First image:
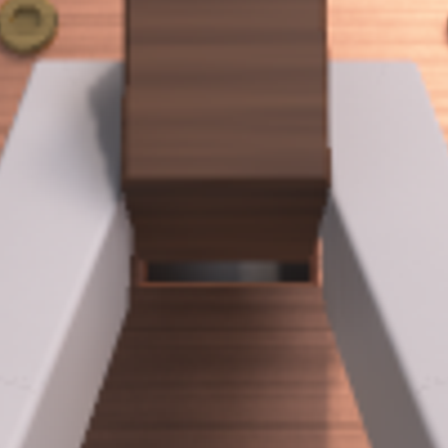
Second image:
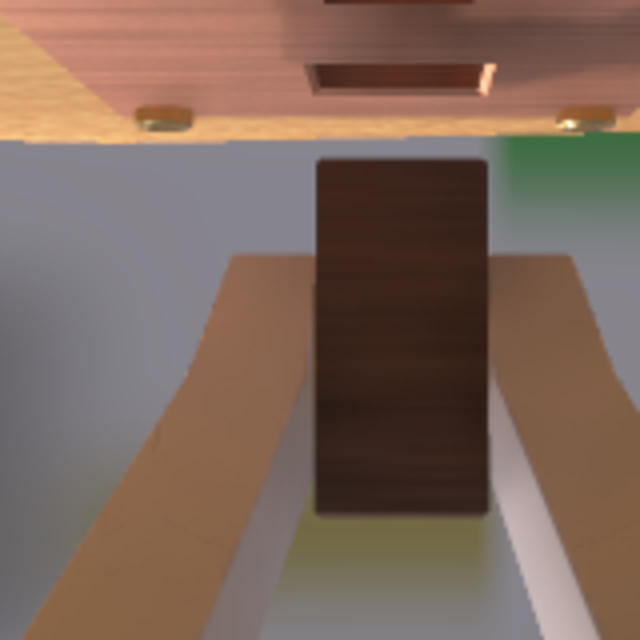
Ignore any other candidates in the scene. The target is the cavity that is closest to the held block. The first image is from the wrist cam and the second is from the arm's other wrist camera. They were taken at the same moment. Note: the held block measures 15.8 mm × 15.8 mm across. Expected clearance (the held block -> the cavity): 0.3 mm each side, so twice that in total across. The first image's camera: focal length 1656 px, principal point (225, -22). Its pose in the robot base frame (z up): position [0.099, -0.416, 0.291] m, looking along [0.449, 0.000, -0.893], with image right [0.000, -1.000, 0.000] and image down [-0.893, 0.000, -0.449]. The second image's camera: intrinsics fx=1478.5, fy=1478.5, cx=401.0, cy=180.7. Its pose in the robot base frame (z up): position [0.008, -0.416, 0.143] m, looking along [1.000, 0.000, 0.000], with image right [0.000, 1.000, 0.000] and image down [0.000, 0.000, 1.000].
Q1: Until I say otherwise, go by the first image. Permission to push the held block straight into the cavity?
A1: Yes. It's lined up and straight, so push it straight in.
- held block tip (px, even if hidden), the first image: (225, 180)
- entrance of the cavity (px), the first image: (227, 197)
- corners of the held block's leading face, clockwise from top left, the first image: (149, 104), (302, 104), (304, 257), (146, 257)
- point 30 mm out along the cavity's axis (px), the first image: (228, 118)
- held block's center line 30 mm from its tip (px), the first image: (225, 92)
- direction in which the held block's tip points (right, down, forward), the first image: [0.00, 0.34, 0.94]
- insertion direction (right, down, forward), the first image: [0.00, 0.34, 0.94]
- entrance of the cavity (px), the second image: (399, 80)
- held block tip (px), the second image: (401, 167)
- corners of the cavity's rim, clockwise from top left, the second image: (310, 64), (487, 64), (478, 95), (320, 95)
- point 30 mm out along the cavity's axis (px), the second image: (399, 388)
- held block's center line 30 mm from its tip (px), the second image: (401, 479)
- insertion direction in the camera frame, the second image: [0.00, -0.99, 0.12]
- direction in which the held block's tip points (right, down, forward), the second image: [0.00, -0.99, 0.12]
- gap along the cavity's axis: 9 mm
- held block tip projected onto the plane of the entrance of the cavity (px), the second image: (401, 80)
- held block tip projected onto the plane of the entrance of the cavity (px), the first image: (225, 199)
